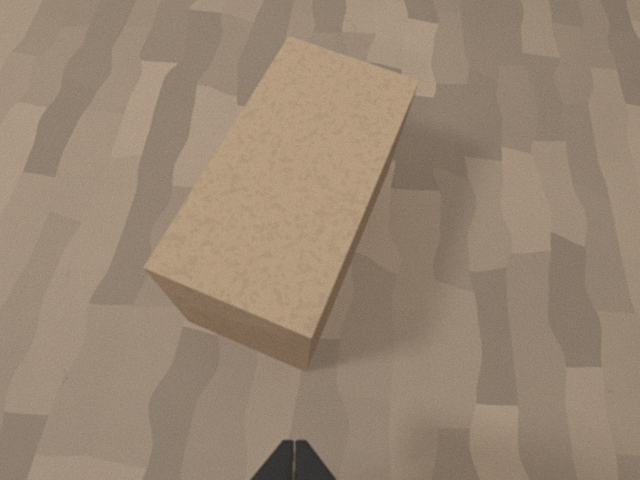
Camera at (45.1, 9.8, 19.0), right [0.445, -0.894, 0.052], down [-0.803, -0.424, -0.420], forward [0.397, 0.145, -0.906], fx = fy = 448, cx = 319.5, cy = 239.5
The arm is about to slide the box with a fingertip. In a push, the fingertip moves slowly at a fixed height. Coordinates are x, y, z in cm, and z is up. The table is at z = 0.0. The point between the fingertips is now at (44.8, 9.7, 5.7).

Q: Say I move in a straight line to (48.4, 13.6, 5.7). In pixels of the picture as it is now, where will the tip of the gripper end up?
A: (237, 284)

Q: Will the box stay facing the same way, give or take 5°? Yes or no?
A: No
